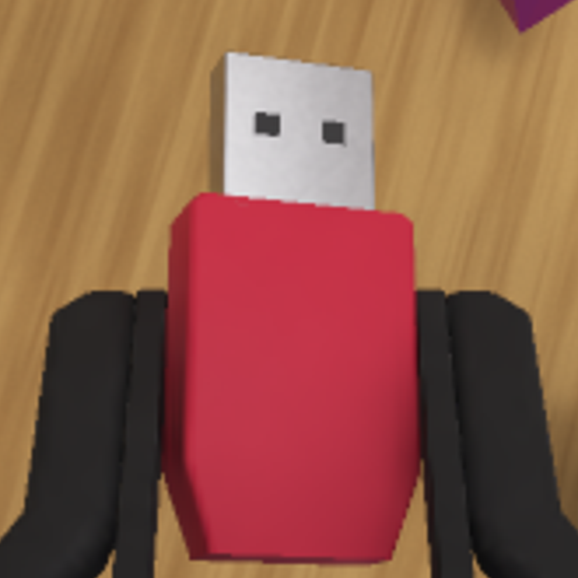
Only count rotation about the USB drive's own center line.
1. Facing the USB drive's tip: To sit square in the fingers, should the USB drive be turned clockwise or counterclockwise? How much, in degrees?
clockwise, 18°

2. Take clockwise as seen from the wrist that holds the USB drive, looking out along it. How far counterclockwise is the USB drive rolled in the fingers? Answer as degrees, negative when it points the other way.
-18
